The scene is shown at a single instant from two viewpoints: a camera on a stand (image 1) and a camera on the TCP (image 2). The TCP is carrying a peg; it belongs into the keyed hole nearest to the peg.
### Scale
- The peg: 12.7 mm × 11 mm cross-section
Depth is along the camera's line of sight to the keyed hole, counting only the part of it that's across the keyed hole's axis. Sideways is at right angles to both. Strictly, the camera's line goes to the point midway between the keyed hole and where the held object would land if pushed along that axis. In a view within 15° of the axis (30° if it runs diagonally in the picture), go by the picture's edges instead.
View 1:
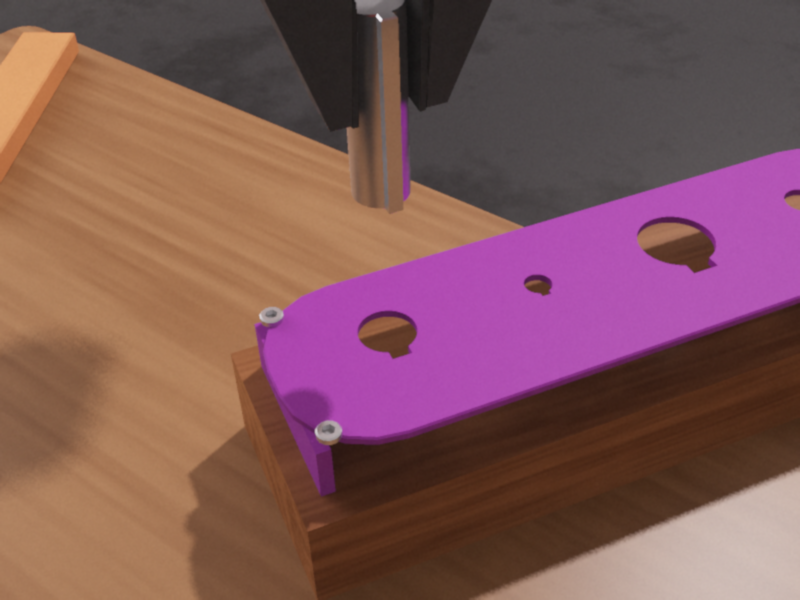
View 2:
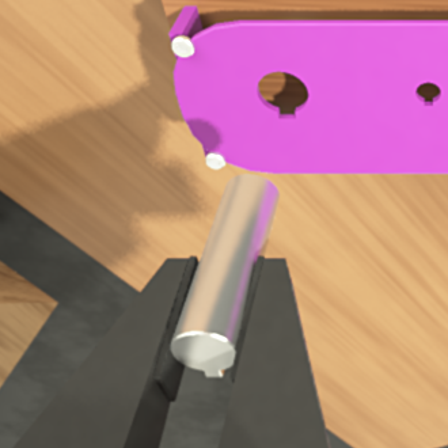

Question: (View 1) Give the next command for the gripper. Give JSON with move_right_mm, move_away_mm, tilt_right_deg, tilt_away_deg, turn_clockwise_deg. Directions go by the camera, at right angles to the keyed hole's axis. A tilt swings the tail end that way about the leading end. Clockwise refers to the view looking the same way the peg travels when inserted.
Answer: {"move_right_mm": 0.0, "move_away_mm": -0.4, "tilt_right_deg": 0, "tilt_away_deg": 0, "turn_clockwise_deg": 0}
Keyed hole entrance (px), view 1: (387, 331)
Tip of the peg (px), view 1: (381, 191)
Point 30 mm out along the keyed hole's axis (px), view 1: (382, 215)
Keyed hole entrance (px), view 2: (282, 92)
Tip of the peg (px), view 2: (252, 192)
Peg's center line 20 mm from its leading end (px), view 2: (229, 268)
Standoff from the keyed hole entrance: 35.3 mm
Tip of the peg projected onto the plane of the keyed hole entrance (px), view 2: (283, 91)
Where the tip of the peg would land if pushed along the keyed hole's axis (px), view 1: (387, 329)
